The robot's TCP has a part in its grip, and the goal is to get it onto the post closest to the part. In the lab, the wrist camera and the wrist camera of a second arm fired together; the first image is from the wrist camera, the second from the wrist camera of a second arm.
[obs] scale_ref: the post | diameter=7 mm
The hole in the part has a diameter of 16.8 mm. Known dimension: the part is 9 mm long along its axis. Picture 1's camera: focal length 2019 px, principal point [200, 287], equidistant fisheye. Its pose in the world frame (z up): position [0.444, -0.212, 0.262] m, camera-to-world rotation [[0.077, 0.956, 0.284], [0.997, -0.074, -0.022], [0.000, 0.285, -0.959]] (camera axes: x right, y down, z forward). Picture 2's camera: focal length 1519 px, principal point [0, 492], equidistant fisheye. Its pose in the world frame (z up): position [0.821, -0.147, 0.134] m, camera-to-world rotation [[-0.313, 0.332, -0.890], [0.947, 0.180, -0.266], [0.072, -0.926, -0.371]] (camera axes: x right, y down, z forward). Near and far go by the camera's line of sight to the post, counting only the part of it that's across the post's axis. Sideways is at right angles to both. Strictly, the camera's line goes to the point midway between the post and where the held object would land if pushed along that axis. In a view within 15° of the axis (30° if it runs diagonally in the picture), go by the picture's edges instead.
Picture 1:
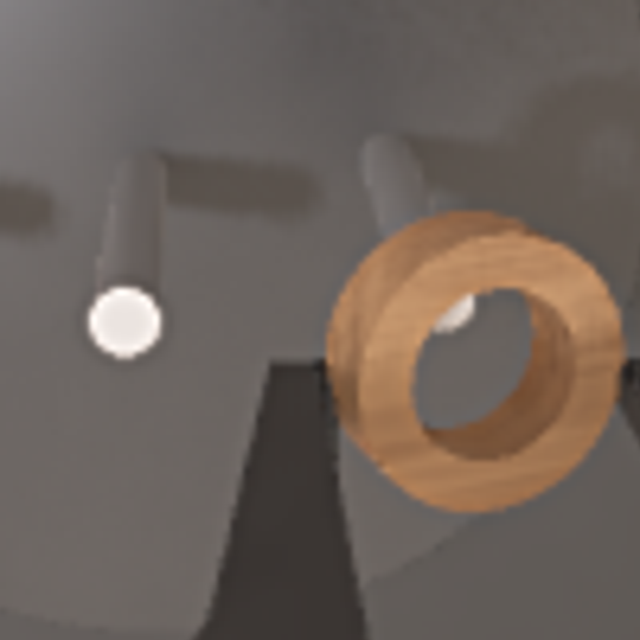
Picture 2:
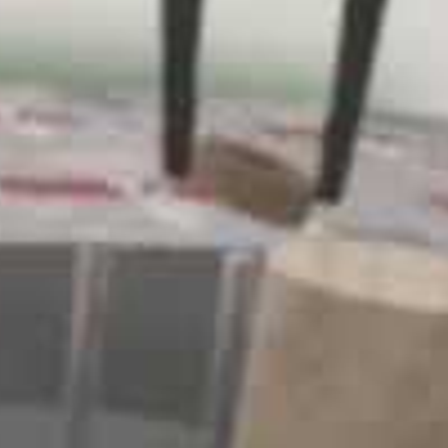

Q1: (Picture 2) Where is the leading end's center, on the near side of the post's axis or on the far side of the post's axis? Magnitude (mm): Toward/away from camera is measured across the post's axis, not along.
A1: Near side, 1.0 mm
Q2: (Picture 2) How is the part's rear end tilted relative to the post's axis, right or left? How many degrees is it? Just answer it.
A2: Right, 16 degrees
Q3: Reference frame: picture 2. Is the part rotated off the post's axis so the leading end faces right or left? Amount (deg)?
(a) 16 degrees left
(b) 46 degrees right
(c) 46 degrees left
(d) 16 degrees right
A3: a
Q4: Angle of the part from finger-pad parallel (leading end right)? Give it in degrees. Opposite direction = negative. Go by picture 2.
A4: -17
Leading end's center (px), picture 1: [454, 345]
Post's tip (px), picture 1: [440, 298]
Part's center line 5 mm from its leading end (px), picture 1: [475, 361]
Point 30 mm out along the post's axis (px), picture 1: [479, 397]
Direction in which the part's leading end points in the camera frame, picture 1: [-0.29, -0.27, 0.92]
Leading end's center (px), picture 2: [246, 201]
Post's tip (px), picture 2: [240, 256]
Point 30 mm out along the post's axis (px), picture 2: [256, 118]
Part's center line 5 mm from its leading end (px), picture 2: [255, 180]
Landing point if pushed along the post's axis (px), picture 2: [239, 257]
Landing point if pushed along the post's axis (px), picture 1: [440, 307]
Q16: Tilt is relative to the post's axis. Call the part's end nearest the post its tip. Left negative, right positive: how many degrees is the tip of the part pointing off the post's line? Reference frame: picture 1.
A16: -15°
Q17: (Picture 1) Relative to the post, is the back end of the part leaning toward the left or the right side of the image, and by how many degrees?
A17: Toward the right side, 15 degrees
